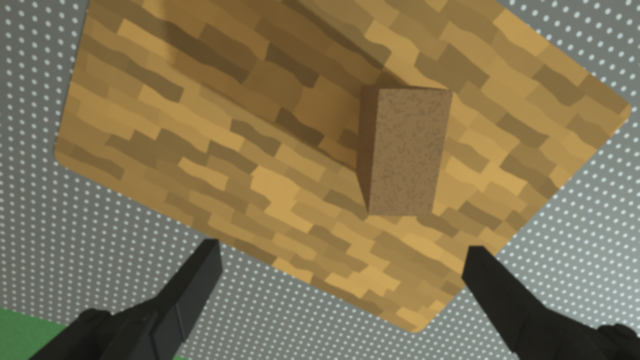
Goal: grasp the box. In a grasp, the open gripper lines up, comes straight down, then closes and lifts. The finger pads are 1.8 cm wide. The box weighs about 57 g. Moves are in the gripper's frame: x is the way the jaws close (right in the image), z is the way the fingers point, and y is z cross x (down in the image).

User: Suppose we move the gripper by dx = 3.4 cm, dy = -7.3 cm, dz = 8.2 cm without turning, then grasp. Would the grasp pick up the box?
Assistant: Yes

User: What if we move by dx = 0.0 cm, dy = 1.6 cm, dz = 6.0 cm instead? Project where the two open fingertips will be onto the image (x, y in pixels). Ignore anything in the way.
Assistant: [255, 221] and [417, 226]

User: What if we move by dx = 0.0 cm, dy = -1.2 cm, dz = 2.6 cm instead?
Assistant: [236, 206] and [446, 211]

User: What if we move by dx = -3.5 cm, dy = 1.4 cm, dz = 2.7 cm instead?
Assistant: [179, 245] and [374, 251]

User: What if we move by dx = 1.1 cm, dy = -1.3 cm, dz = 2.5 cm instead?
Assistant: [255, 205] and [467, 210]

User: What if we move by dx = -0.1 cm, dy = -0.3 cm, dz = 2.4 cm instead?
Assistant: [234, 223] and [441, 228]

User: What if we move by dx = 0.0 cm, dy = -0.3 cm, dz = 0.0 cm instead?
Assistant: [220, 250] and [465, 256]

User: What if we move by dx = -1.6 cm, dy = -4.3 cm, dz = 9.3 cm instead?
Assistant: [239, 125] and [393, 128]

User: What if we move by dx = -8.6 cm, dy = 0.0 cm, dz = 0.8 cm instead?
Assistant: [51, 240] and [277, 246]
